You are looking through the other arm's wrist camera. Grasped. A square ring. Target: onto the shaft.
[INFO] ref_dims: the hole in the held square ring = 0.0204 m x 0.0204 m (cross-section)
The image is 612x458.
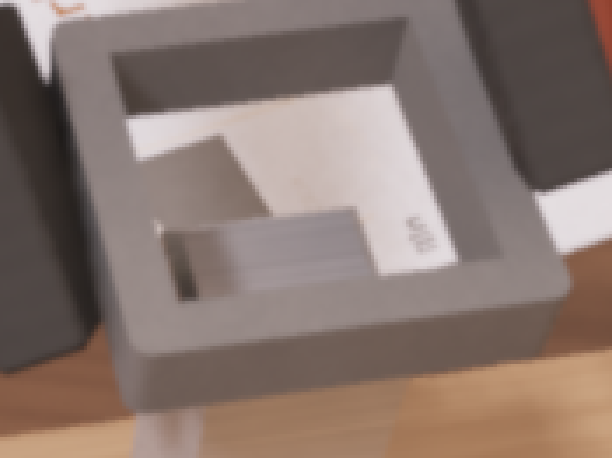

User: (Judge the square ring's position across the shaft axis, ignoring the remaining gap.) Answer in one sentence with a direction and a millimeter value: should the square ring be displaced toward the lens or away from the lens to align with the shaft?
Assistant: It should be displaced 2.6 mm toward the lens.
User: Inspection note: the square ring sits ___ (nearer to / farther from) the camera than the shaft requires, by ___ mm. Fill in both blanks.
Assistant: Farther from, 2.6 mm
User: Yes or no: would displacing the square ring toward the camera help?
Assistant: Yes
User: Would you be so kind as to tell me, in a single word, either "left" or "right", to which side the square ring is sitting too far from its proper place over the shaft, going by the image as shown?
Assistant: left
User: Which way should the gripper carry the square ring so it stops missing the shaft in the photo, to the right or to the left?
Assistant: It should carry it to the right.
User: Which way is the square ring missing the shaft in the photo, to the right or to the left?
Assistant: It's missing it to the left.
